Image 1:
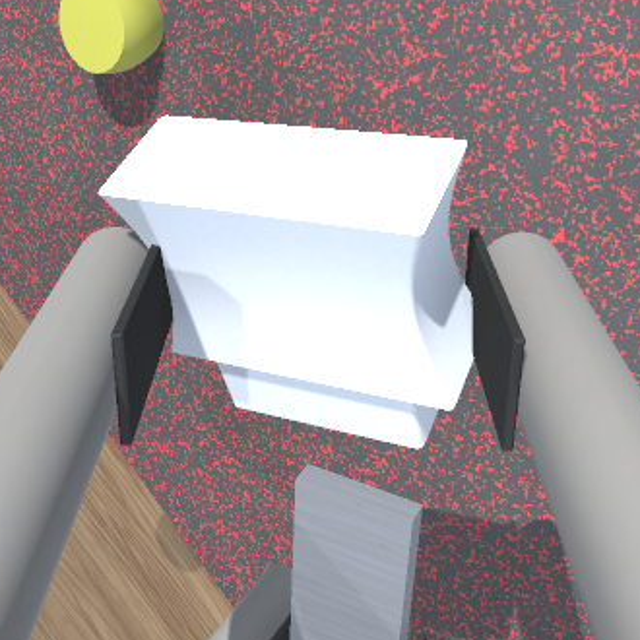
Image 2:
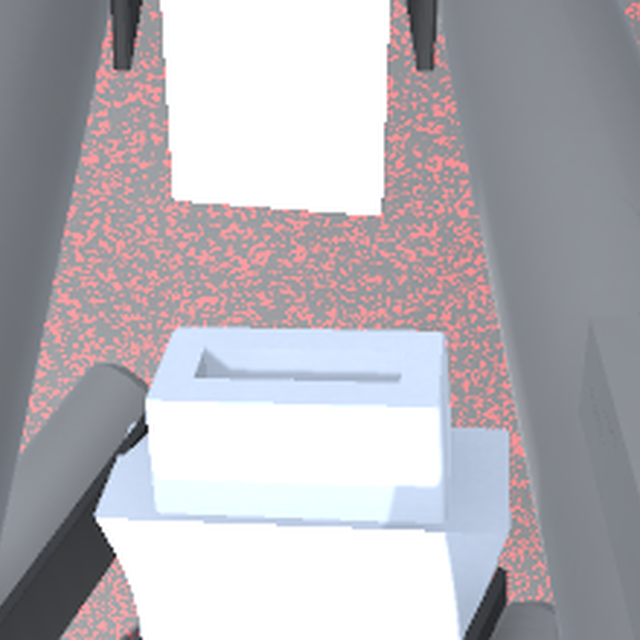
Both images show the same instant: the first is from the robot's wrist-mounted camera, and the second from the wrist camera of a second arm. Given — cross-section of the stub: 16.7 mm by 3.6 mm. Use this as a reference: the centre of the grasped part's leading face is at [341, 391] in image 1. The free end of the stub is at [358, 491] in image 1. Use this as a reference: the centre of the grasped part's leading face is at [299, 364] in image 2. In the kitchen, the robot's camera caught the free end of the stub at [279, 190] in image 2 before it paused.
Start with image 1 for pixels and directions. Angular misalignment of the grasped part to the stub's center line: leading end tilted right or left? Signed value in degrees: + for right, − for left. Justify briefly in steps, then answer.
Leading end at [341, 391]
30 mm back along its center line: [285, 201]
If it were straight, that would be at [355, 157]
The difference has a component of 64.1 px left
At about 9.74 px/mm, that's 64.1 / 9.74 = 6.6 mm
Its tail end leans asin(6.6 / 30) = 13° that way, so its leading end points right
=> +13
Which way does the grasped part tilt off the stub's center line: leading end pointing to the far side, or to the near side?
far side
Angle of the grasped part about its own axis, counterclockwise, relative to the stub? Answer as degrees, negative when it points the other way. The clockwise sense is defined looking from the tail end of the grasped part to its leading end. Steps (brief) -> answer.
Across its leading end, its midline runs from [253, 372] to [438, 411]
Matched to the stub, that would run from [254, 370] to [437, 414]
So it's rolled about 2° counterclockwise
=> +2
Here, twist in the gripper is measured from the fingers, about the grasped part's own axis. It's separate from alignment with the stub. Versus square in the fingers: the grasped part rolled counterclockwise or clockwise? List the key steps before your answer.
Across its leading end, its midline runs from [253, 372] to [438, 411]
Square in the fingers, that would run from [243, 403] to [443, 378]
So it's rolled about 23° clockwise
=> clockwise
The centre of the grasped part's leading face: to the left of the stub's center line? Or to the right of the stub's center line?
left
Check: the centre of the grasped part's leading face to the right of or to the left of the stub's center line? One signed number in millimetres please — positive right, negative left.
-2.9
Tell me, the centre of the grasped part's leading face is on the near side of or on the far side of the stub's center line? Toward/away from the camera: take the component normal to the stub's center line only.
near side
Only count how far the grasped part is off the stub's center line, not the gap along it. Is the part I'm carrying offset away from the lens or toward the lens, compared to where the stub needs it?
It's offset toward the lens.
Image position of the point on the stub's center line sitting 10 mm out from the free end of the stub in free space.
[362, 430]
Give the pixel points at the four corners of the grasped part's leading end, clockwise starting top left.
[272, 338], [454, 373], [422, 451], [232, 407]
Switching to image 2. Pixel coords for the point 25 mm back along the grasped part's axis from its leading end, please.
[318, 624]
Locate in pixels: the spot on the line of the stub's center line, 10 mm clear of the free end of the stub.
[280, 275]
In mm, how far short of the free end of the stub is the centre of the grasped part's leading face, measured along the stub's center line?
17.3 mm
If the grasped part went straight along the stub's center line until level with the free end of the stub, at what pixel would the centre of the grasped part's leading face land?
[299, 220]
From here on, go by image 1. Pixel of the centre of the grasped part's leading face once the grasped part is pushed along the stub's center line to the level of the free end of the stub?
[335, 500]
